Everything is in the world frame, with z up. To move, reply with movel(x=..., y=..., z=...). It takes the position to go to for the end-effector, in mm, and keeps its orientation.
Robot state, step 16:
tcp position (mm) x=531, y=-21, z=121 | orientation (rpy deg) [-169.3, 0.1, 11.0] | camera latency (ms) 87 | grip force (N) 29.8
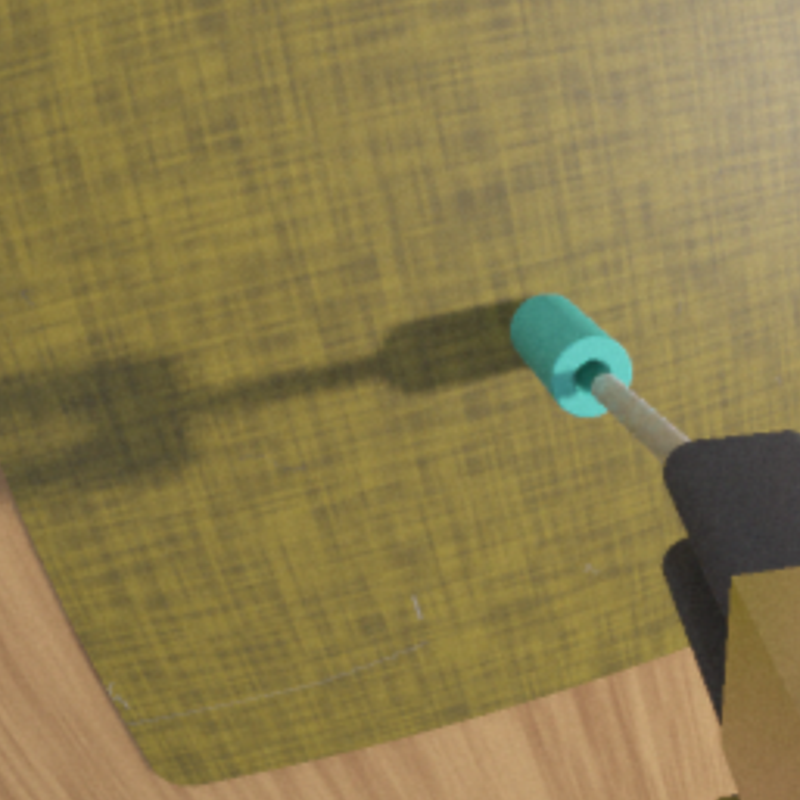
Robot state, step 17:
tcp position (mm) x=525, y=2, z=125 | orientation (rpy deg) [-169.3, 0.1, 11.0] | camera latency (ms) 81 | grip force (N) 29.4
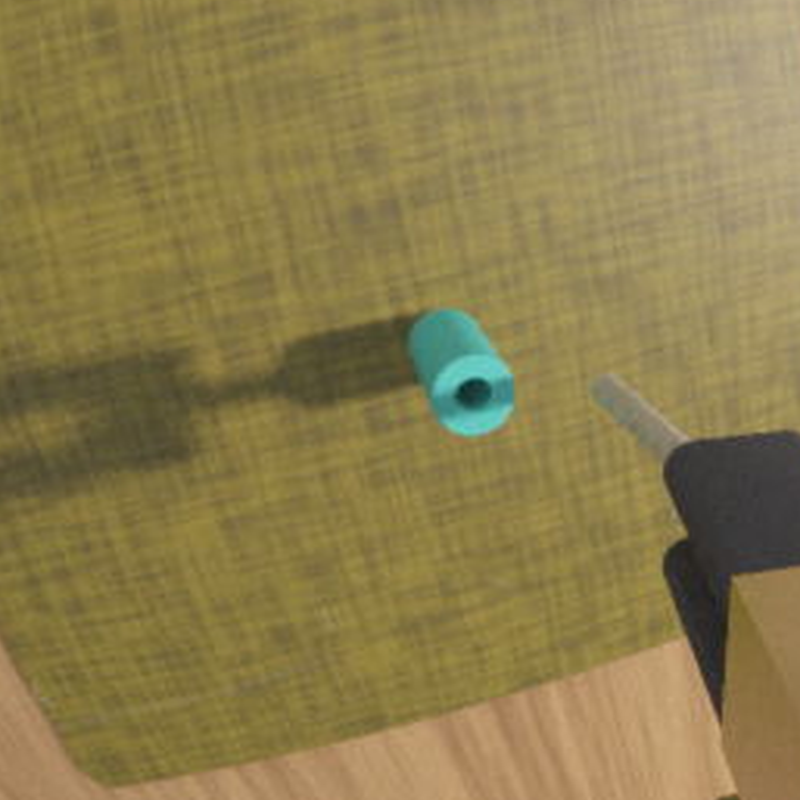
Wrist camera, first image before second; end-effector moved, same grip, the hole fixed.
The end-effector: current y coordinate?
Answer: 2 mm
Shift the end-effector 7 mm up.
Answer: movel(x=525, y=2, z=132)
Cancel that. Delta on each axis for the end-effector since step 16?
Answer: x=-6, y=23, z=4
